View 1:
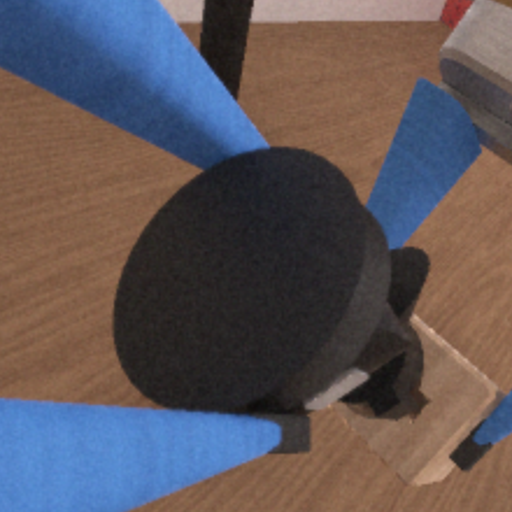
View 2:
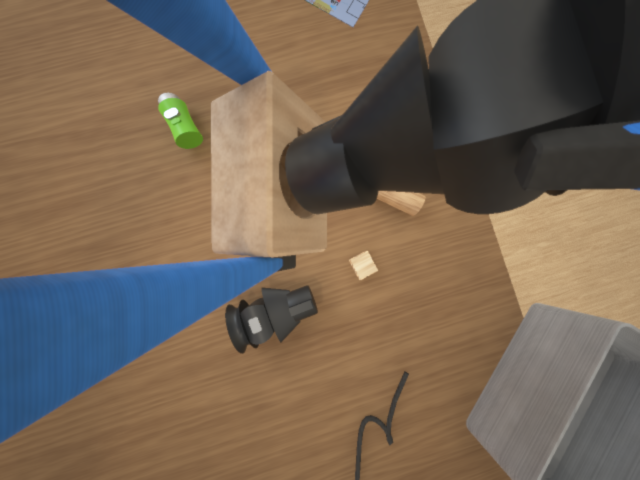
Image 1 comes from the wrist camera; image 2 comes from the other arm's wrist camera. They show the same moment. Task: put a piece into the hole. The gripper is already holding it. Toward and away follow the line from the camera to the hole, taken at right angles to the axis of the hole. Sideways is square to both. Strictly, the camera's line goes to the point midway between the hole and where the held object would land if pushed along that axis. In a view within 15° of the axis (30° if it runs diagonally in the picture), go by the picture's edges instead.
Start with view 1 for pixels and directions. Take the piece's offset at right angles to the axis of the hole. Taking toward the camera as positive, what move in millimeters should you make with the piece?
-1 mm

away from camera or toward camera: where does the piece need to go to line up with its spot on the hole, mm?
away from camera, 1 mm

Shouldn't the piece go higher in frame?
No

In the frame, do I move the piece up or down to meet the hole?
down

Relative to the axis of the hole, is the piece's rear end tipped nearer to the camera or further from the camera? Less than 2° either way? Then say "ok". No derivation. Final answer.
nearer

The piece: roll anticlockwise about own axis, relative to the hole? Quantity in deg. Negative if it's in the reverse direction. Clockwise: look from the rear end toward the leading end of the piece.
-17
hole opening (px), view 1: (377, 370)
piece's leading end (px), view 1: (378, 361)
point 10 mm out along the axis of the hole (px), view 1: (364, 366)
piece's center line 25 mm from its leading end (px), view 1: (350, 346)
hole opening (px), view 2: (304, 181)
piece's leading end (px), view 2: (310, 177)
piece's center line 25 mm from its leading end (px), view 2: (371, 158)
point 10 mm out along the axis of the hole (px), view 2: (325, 177)
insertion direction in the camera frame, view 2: [-0.86, -0.01, 0.51]
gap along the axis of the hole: 5 mm
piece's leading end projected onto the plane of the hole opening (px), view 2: (299, 178)
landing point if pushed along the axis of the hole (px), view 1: (384, 363)
